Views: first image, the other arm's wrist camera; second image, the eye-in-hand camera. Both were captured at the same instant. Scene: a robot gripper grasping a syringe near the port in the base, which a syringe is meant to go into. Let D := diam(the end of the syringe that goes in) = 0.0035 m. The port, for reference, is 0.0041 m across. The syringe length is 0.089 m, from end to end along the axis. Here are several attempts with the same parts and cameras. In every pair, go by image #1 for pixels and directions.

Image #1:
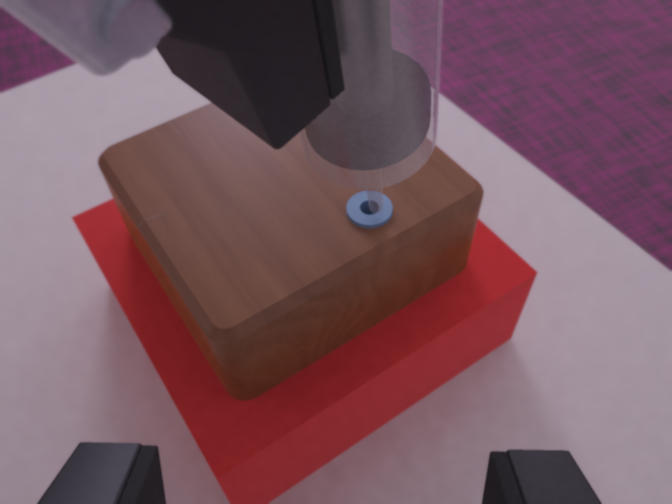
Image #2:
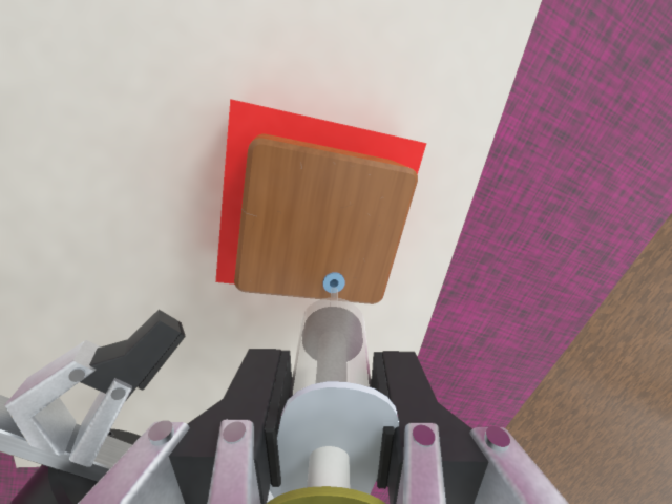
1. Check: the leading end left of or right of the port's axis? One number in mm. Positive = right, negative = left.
1

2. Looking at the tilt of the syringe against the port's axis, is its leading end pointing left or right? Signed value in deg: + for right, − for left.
5

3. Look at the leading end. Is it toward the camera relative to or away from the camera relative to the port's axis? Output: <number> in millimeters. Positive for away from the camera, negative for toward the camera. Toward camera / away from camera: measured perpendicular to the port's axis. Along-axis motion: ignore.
-2
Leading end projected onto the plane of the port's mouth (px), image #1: (376, 213)
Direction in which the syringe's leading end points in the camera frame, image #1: [0.12, 0.47, 0.87]
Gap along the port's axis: 2 mm

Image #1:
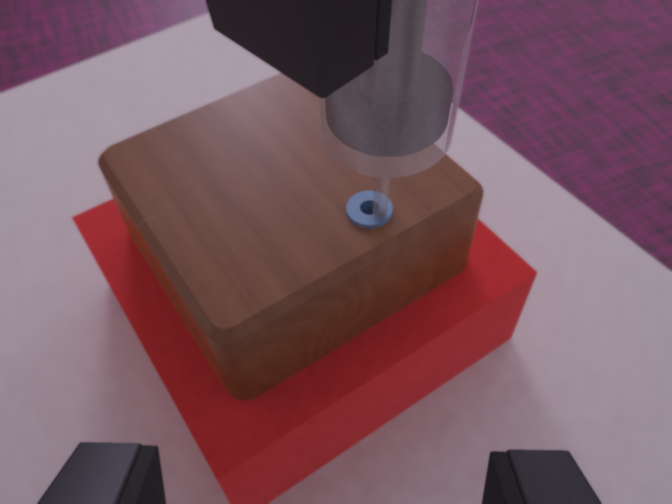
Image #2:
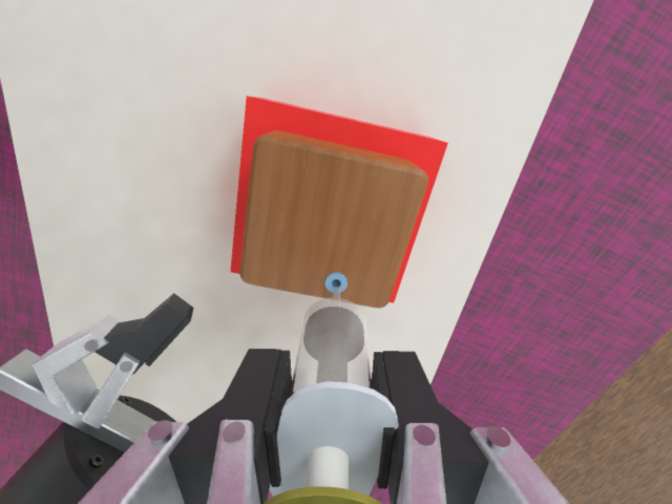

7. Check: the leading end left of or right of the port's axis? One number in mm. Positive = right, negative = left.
2

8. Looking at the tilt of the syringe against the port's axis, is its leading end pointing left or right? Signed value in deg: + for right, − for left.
-1

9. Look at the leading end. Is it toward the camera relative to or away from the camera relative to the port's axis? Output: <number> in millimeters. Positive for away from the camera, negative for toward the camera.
-2
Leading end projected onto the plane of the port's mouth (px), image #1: (379, 214)
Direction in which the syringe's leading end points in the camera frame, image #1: [0.02, 0.58, 0.82]
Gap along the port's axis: 0 mm

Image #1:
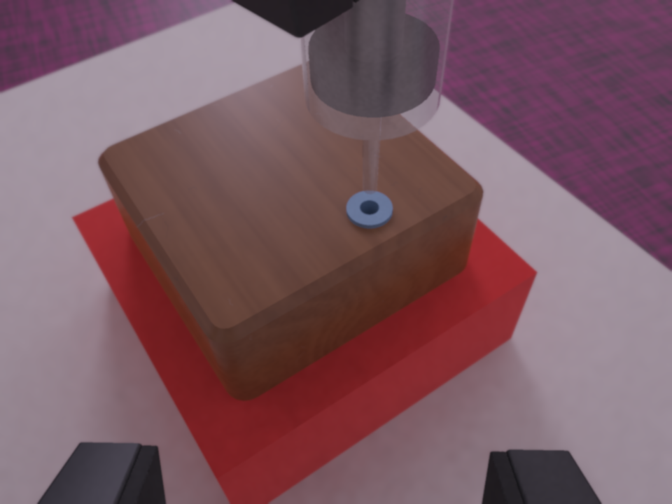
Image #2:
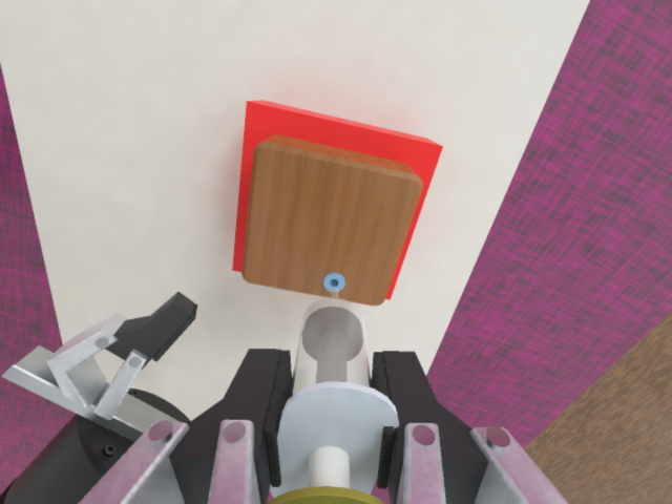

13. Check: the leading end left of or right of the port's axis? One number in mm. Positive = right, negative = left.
0

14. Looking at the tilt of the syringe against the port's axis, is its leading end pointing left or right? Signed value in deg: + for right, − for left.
0

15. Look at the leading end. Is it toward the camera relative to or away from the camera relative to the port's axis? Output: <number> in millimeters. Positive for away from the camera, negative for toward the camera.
0
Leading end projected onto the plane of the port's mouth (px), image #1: (369, 207)
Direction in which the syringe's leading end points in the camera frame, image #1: [0.03, 0.60, 0.80]
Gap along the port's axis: 6 mm
